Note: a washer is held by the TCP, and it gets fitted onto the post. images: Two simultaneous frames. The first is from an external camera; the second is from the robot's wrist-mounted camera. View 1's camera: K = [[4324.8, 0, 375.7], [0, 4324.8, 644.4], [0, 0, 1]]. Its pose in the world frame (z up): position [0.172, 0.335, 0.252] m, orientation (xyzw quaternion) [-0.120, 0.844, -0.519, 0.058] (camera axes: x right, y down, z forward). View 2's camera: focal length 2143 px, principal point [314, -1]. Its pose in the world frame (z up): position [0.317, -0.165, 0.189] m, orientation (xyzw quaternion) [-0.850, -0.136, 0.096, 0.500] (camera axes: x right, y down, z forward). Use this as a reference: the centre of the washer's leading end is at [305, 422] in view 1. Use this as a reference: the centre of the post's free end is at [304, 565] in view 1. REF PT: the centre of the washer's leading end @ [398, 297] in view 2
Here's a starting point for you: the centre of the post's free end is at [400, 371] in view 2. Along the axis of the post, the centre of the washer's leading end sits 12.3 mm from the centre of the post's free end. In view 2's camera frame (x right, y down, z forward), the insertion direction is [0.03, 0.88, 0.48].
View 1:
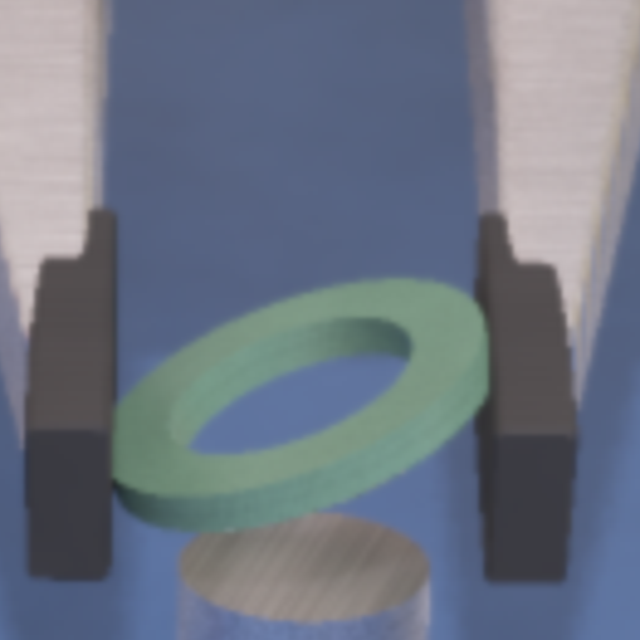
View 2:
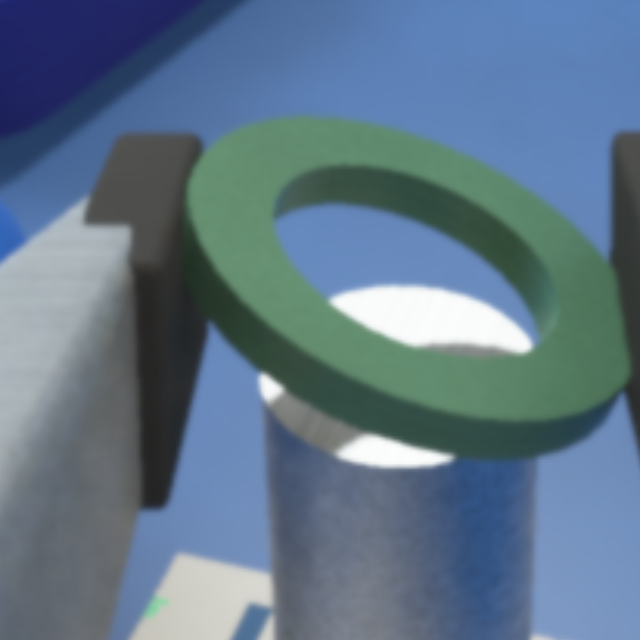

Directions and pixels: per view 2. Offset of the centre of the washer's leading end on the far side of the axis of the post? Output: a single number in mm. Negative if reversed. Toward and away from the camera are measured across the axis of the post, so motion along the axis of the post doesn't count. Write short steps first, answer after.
View 2: bottom at [398, 297], post at [400, 371]
View 1: bottom at [305, 422], post at [304, 565]
Let g be the gap along the axis, d the offset away from view 2's camera, and s the offset to the right in view 2
s ≈ 0.0 mm
In view 2 it looks 6.0 mm out along the axis: 0.78 g + 0.62 d = 6.0
In view 1 it looks 13.6 mm out along the axis: 0.9 g - 0.44 d - 0.01 s = 13.6
Solving: g = 12.3 mm, d = -5.8 mm
Answer: -5.8
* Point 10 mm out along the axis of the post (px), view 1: [306, 470]
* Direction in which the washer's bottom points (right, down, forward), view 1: [0.33, 0.82, 0.47]
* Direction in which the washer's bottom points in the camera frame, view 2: [-0.33, 0.84, 0.43]
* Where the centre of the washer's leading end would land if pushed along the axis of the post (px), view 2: [400, 415]
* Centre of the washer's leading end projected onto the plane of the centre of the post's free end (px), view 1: [303, 538]
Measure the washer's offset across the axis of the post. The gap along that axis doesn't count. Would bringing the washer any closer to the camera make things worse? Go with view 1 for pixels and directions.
No
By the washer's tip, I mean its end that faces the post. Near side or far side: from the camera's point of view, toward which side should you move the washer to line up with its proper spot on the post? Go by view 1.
Near side
